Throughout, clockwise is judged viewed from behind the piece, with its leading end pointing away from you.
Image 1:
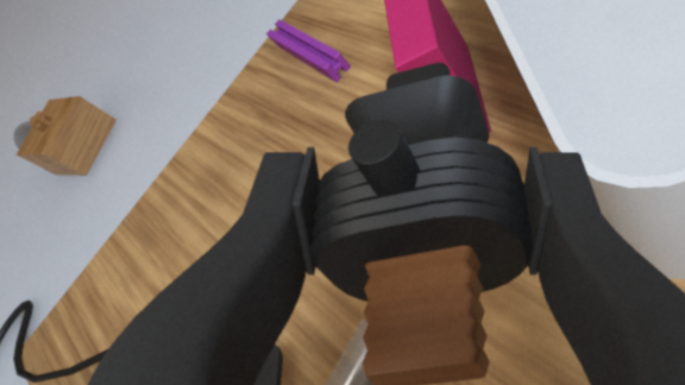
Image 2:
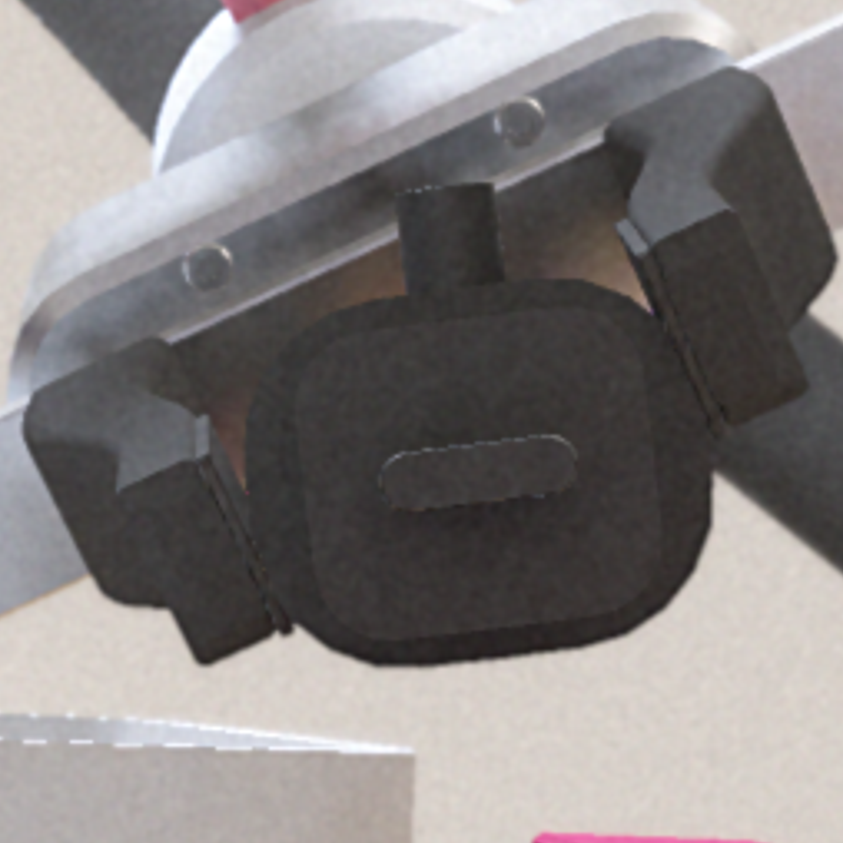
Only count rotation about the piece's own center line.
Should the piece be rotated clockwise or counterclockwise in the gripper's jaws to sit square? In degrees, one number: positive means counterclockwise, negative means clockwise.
-17
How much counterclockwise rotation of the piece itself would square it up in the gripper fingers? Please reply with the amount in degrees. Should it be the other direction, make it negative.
-17
